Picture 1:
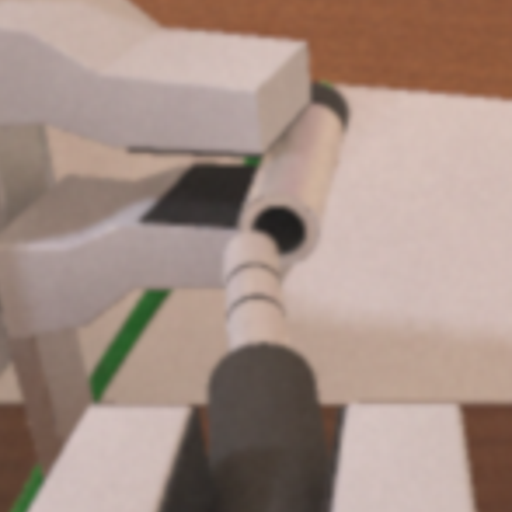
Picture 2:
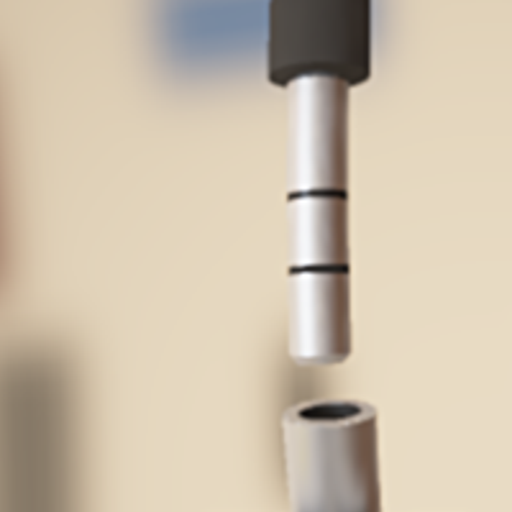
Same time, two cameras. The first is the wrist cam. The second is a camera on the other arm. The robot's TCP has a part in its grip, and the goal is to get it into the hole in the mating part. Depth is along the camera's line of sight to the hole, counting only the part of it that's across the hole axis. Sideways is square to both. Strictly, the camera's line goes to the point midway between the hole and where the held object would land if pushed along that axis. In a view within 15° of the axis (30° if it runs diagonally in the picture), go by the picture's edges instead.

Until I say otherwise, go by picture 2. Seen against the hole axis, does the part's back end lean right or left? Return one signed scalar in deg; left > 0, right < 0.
-1

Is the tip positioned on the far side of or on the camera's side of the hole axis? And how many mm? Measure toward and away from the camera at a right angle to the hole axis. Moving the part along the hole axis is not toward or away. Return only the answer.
2 mm to the camera's side

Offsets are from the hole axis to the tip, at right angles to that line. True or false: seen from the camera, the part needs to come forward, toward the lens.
False

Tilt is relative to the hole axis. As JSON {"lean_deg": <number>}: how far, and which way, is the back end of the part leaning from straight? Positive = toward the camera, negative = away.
{"lean_deg": -11}

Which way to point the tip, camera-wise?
Away from the camera.
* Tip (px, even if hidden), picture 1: (250,252)
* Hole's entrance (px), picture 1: (279,230)
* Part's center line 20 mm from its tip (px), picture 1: (257,337)
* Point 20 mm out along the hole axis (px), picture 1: (253,313)
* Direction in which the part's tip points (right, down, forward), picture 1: [-0.21, -0.49, 0.84]
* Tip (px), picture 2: (321,364)
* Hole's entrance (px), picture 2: (329,412)
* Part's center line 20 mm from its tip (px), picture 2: (318,169)
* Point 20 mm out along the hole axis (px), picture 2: (320,223)
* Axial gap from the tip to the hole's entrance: 6 mm
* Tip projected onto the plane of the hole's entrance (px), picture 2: (324,419)
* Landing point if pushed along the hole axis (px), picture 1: (258,230)

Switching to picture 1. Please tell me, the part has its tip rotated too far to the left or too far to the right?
Too far to the left.
